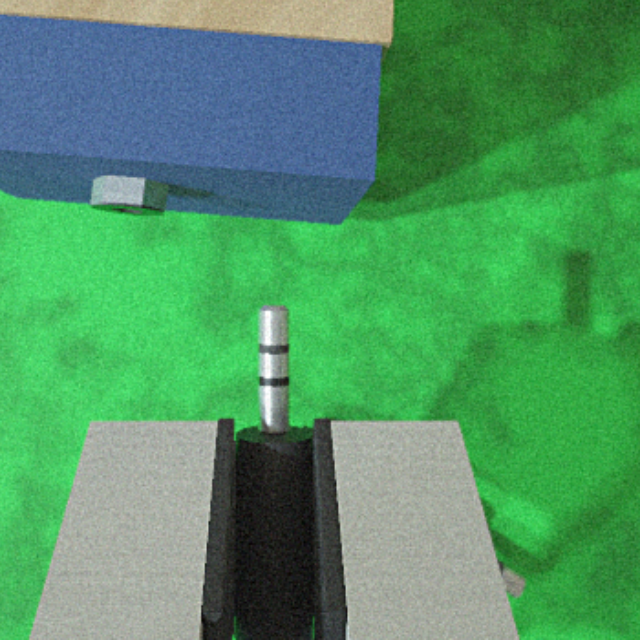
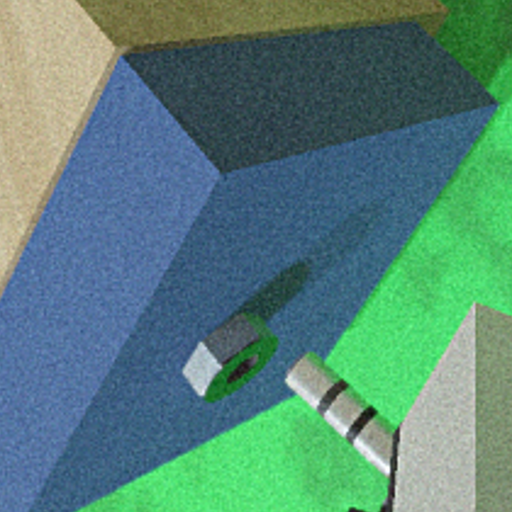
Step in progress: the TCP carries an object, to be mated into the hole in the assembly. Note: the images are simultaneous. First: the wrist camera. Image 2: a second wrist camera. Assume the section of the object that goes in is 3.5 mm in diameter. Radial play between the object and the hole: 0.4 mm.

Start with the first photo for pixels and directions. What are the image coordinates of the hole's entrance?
(127, 210)
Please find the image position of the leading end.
(274, 305)
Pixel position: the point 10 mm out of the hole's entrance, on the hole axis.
(117, 285)
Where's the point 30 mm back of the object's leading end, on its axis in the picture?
(274, 588)
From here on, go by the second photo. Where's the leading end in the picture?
(296, 363)
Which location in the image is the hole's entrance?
(241, 369)
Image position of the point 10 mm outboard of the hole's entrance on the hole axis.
(295, 439)
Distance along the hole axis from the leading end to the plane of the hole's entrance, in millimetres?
11.0 mm
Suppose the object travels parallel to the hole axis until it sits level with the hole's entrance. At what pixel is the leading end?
(225, 275)
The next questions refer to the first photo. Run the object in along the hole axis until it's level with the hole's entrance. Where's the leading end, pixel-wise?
(281, 209)
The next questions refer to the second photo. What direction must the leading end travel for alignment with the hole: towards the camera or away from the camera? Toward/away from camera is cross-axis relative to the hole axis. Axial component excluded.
Away
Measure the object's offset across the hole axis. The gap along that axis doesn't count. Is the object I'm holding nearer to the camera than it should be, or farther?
It's nearer than it should be.
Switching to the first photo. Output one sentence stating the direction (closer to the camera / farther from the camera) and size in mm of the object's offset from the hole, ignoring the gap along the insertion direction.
The object is 16.1 mm closer to the camera.
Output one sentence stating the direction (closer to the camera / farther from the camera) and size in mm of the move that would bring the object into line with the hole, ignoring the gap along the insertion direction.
Move it 16.1 mm farther from the camera.
